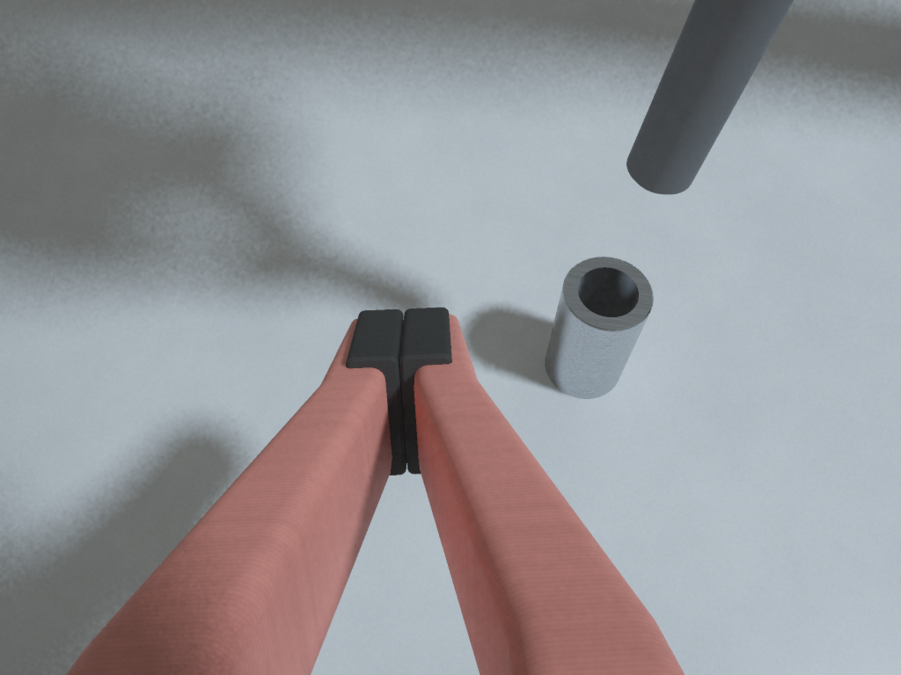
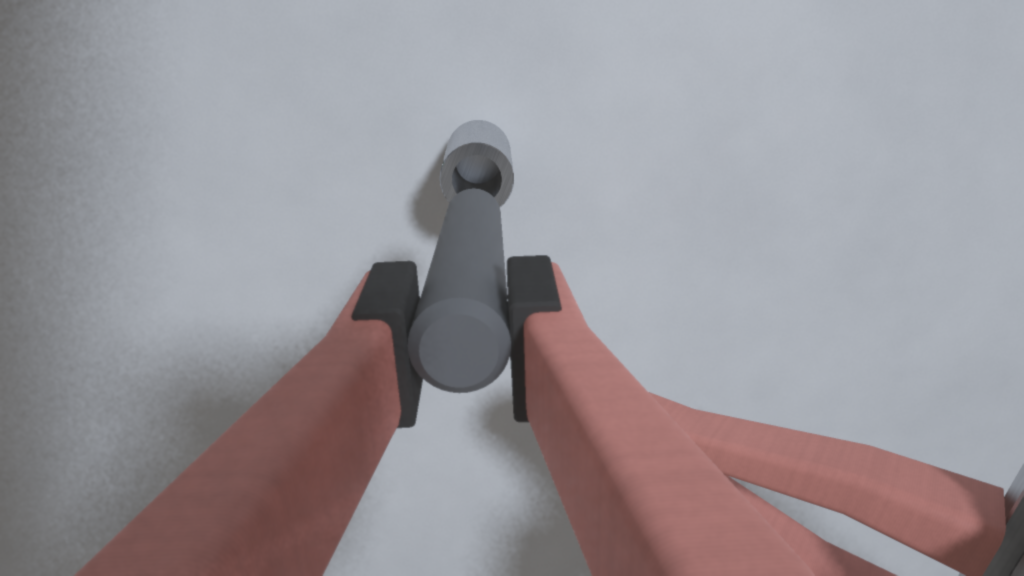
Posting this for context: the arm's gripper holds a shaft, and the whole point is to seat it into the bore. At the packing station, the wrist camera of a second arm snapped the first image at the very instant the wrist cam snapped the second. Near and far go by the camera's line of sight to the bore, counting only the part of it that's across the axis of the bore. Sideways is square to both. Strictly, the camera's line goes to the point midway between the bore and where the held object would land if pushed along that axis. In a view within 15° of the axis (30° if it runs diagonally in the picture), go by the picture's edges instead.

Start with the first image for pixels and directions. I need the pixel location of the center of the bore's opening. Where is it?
(608, 291)

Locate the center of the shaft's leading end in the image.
(656, 175)

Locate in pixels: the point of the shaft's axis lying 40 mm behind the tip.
(739, 6)

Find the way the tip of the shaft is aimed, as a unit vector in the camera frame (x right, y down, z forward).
[-0.10, 0.52, 0.85]

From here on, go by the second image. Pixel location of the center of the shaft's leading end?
(473, 214)

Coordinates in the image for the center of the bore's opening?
(476, 179)

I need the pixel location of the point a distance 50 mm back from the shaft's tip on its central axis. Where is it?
(468, 263)

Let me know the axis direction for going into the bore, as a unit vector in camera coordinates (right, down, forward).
[-0.03, -0.40, 0.91]

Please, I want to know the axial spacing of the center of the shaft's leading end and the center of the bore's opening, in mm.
44.9 mm

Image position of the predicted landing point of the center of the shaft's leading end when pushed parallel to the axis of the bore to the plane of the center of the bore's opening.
(476, 174)

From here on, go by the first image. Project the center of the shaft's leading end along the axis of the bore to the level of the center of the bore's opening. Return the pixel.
(615, 290)

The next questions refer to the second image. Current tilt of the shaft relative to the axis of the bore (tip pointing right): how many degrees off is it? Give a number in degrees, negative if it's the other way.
0

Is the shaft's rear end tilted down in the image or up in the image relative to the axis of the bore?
Up

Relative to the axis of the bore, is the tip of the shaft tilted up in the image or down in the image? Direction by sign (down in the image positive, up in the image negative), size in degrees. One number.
6
